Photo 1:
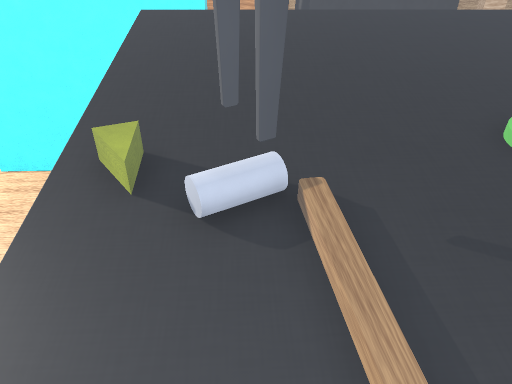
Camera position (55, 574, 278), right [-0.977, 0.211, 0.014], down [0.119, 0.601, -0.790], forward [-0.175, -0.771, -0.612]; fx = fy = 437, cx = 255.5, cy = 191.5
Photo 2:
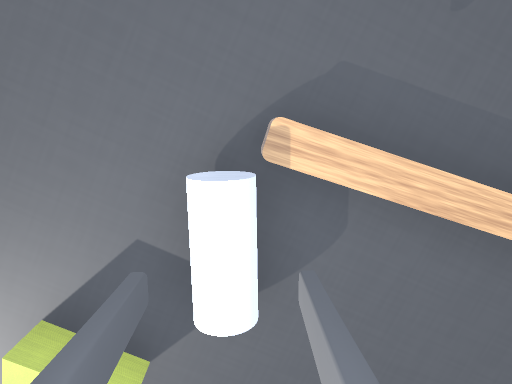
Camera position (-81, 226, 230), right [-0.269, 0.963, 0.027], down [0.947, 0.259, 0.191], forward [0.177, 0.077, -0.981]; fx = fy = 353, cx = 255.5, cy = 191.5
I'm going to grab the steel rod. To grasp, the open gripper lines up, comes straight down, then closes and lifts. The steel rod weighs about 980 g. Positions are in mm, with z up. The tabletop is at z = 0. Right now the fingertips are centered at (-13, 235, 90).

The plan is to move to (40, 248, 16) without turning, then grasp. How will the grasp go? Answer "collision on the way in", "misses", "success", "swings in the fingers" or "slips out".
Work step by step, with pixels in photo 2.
Open fingertips: (180, 312) and (277, 311)
Their height above the table: 16 mm
Way in: clear.
The fingers overlap it by 25 mm from their tips.
Width at the pads: 41 mm
Once gripped, the pads press on it head-on.
Weight: about 980 g
Center of mass: (223, 249), 44 mm horizontally from the middle of where it's gripped
That's more twist than the pads can resist.
Answer: swings in the fingers

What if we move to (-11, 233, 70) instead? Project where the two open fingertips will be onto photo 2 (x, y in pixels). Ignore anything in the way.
(154, 269) and (287, 268)

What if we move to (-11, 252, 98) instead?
(182, 310) and (339, 307)
